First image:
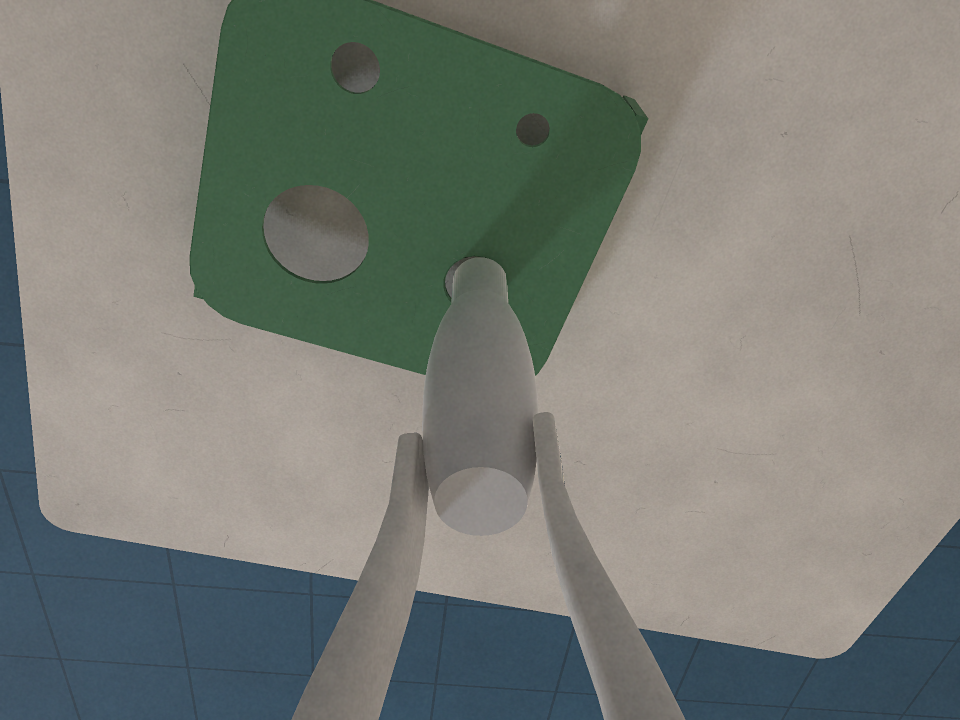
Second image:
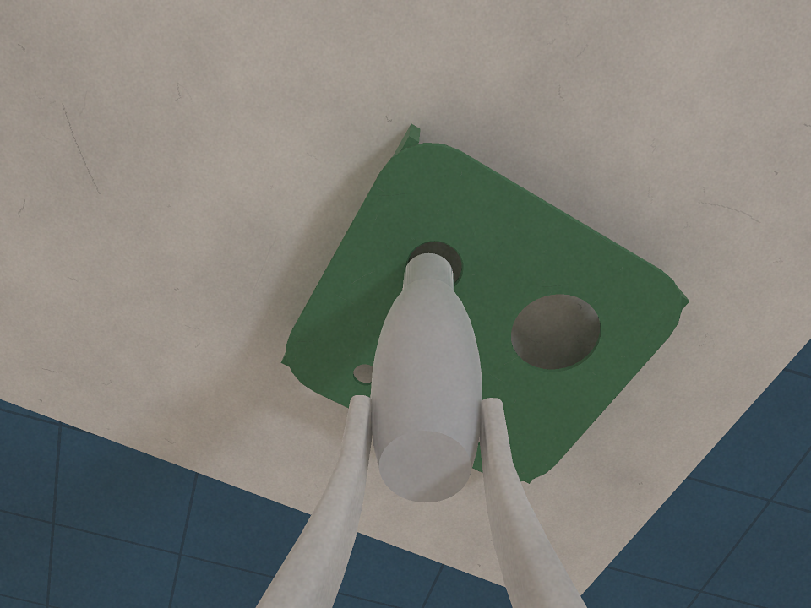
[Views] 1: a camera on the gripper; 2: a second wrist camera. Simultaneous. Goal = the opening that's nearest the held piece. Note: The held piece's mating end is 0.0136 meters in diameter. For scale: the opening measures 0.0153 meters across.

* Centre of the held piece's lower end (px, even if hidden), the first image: (479, 280)
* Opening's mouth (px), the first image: (474, 284)
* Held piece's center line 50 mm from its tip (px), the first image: (480, 396)
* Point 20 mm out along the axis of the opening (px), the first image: (474, 324)
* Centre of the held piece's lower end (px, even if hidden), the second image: (428, 275)
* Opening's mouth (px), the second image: (434, 268)
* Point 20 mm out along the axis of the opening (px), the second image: (434, 299)
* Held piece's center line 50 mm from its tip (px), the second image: (426, 371)
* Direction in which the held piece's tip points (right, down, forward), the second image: [0.04, -0.44, 0.90]
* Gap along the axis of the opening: 1.4 mm
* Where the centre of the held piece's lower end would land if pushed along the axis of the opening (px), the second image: (428, 273)
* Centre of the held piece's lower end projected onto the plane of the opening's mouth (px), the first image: (479, 278)
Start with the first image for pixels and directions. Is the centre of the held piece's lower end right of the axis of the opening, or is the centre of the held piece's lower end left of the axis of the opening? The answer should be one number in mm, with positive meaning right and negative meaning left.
1.3
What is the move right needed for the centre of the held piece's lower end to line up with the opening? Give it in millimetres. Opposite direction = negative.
-1.3
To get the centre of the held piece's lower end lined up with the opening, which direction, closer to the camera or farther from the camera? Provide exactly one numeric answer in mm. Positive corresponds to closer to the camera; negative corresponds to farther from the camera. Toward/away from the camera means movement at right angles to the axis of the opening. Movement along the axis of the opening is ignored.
-1.8
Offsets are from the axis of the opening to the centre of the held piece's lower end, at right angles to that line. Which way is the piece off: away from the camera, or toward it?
toward
